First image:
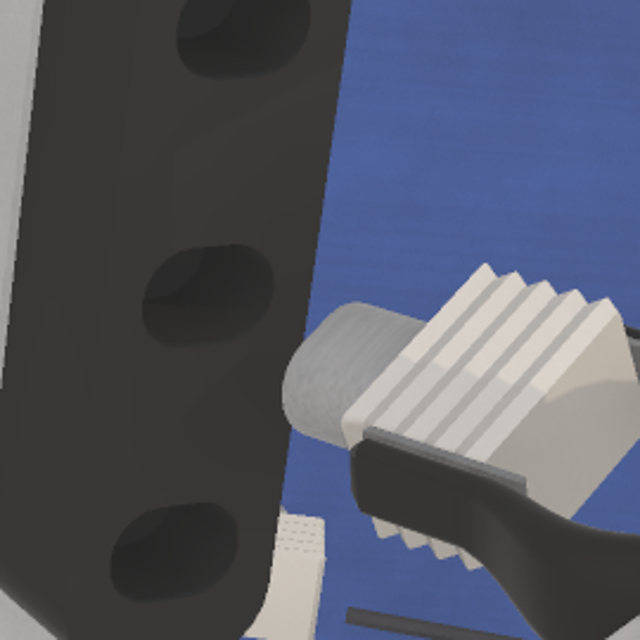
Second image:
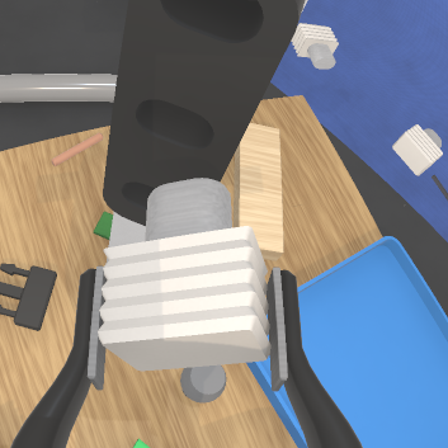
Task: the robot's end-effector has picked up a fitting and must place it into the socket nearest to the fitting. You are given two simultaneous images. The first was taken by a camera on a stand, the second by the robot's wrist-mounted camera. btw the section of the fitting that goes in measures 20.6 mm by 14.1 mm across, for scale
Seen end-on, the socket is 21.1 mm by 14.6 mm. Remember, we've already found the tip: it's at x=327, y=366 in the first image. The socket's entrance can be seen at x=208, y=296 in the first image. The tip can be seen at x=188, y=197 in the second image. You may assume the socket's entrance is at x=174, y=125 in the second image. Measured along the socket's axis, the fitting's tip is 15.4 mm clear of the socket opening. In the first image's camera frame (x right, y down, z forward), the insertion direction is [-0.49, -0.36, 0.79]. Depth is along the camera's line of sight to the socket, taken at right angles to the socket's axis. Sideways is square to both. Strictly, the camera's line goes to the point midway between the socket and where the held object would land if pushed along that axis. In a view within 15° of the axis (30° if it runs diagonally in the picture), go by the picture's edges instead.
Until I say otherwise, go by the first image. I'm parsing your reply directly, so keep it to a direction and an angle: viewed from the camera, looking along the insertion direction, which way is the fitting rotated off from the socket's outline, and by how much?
counterclockwise 30°
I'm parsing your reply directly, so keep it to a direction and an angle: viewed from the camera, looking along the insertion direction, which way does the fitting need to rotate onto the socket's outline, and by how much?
clockwise 30°
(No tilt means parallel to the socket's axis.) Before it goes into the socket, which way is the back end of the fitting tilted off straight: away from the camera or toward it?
The back end is tilted 12° away from the camera.
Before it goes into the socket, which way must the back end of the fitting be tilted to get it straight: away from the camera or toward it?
The back end must be tilted 12° toward the camera.
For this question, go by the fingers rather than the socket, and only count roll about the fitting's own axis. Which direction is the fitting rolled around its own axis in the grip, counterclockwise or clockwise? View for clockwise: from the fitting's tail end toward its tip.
Counterclockwise
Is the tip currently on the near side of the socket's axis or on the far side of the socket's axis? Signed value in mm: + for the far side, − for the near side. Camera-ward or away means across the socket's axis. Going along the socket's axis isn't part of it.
+11.4
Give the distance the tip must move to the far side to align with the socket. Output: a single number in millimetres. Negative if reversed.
-11.4
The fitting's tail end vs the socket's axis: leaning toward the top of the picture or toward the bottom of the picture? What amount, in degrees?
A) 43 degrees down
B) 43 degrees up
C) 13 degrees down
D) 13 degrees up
D
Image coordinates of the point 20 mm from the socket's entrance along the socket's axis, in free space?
x=287, y=349
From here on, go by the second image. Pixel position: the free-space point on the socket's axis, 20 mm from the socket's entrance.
x=146, y=185
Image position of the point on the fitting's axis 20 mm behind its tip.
x=188, y=269
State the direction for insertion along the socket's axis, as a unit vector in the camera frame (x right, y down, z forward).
[0.31, -0.87, 0.38]
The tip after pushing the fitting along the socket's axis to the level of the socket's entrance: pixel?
x=207, y=151
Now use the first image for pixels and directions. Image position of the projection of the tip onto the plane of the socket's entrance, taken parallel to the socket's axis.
x=266, y=325
